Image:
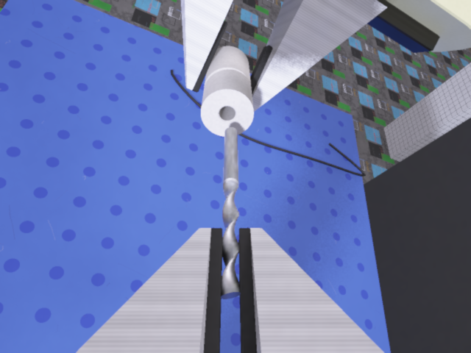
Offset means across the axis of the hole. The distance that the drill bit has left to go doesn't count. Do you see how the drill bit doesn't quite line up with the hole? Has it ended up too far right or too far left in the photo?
It's ended up too far right.
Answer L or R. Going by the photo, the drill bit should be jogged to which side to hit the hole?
L
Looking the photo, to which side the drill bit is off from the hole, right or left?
Right
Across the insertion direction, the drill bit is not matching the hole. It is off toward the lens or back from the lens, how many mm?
Back from the lens, 2.4 mm.
